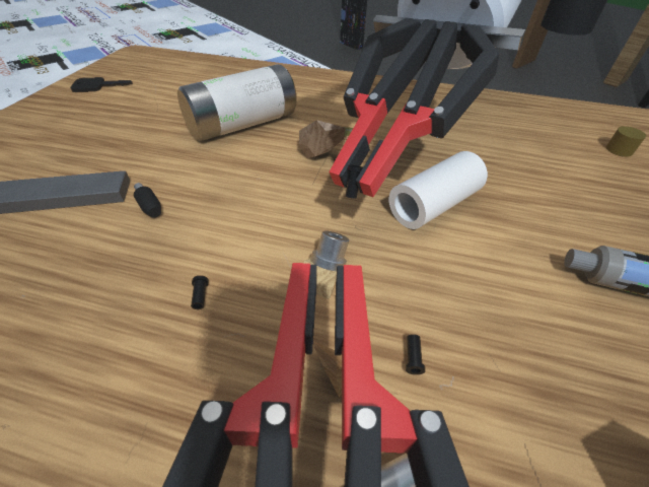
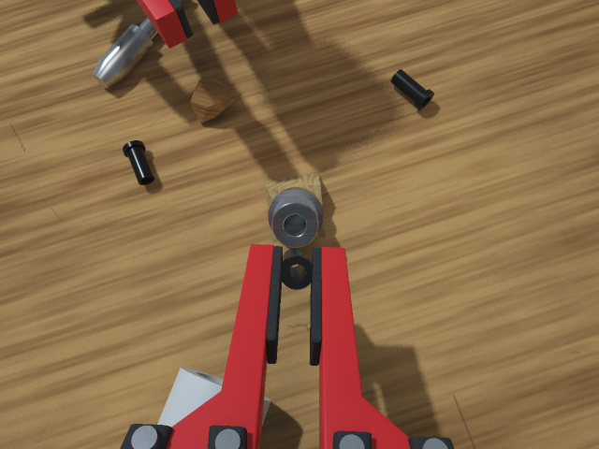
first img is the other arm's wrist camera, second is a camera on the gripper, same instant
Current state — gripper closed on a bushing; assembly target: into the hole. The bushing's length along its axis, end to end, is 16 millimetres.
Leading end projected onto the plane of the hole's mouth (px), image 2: (294, 237)
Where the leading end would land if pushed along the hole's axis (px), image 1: (339, 235)
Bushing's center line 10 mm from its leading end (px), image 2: (295, 267)
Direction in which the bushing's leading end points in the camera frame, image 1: [-0.15, 0.93, 0.33]
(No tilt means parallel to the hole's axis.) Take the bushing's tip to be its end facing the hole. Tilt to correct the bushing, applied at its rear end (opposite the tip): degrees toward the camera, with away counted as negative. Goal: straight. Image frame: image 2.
-7°
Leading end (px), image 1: (350, 196)
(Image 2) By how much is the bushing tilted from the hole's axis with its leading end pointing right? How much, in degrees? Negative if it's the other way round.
-4
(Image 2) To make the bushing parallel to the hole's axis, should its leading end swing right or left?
Right
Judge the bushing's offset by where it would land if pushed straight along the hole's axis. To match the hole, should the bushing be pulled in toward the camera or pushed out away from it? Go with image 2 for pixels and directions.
Pulled in
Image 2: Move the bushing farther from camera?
No
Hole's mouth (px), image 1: (335, 235)
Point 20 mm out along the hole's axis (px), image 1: (346, 200)
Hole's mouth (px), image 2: (295, 225)
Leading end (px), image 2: (293, 259)
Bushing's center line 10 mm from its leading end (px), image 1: (354, 178)
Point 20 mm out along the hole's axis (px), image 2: (293, 243)
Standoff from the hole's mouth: 21.9 mm
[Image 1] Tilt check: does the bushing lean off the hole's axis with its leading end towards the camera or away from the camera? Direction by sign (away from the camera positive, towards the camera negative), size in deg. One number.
5
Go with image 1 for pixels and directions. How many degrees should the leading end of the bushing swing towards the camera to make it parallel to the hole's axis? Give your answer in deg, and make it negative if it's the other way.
5
